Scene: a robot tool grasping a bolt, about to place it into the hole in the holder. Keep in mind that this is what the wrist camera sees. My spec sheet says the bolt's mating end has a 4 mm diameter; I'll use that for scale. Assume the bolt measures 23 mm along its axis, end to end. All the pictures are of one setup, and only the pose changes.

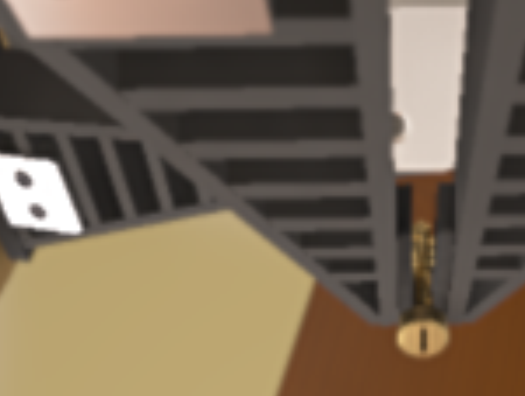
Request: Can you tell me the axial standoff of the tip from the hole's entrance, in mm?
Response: 28 mm

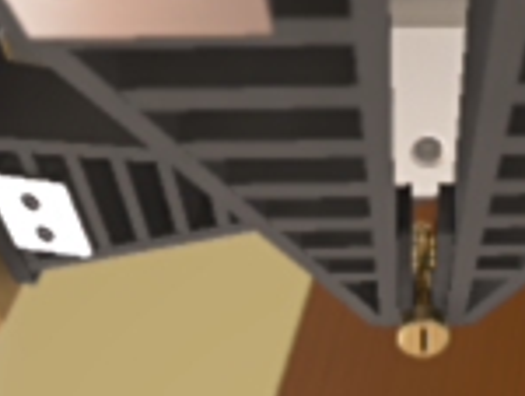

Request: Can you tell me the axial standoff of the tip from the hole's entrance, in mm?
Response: 15 mm

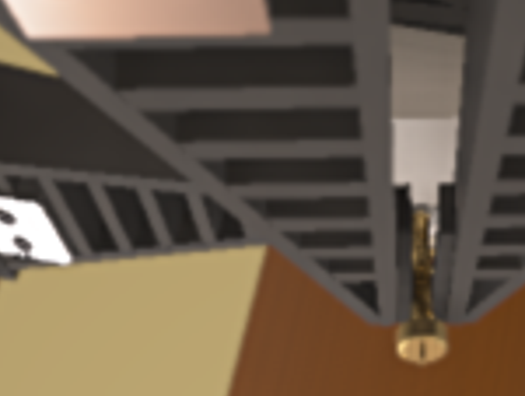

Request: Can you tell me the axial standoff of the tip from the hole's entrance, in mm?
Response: 1 mm
